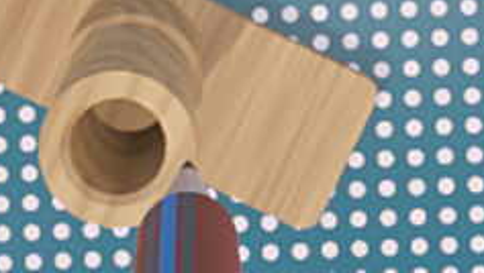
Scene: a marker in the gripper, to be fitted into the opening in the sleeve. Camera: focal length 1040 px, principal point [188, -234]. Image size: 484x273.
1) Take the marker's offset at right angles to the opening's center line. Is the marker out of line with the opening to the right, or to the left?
right

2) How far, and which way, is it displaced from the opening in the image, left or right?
14 mm right

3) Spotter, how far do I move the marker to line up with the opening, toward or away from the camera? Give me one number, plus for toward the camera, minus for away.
-3 mm

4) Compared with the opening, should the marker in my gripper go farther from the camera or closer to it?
It should go farther from the camera.
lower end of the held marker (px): [188, 164]
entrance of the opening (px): [117, 149]
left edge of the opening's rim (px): [68, 144]
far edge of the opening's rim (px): [111, 198]
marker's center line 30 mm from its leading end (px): [187, 233]
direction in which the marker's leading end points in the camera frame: [0.00, 0.00, 1.00]
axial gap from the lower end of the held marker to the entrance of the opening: 12 mm
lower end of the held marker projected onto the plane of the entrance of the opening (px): [188, 142]
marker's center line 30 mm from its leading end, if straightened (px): [187, 233]
